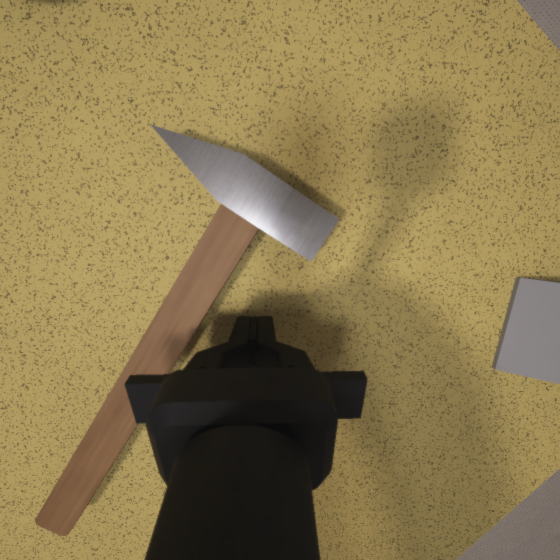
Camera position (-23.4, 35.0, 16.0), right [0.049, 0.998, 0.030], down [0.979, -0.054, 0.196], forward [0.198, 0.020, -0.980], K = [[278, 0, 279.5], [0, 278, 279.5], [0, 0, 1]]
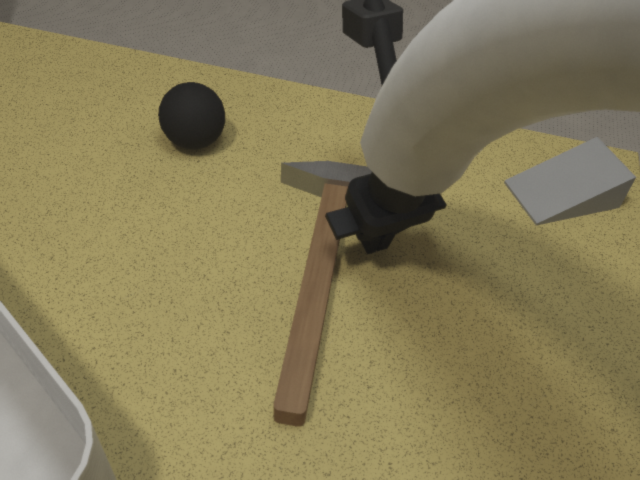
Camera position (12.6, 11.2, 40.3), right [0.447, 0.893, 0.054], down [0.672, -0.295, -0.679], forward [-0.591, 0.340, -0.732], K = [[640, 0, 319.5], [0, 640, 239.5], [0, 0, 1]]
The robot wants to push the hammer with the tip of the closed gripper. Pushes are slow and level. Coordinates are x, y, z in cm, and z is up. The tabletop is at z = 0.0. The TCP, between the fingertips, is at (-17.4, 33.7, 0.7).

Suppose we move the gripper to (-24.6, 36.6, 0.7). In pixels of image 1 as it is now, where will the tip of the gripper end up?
(301, 198)

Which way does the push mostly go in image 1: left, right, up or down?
up

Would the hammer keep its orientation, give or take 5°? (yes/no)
no

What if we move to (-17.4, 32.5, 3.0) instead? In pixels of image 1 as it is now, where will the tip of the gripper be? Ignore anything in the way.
(227, 349)

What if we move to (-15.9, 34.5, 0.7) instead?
(270, 353)

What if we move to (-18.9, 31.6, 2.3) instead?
(210, 316)

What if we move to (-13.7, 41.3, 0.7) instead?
(382, 379)
